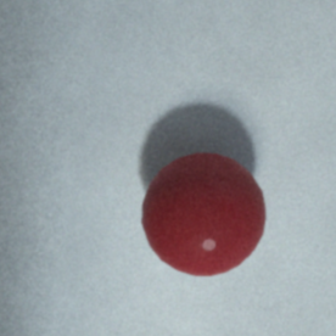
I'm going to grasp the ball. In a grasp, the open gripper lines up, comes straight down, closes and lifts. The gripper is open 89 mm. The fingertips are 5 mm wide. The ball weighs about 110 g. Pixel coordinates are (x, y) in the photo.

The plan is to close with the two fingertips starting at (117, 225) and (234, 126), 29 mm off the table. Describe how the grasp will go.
It slips out as the fingers close.
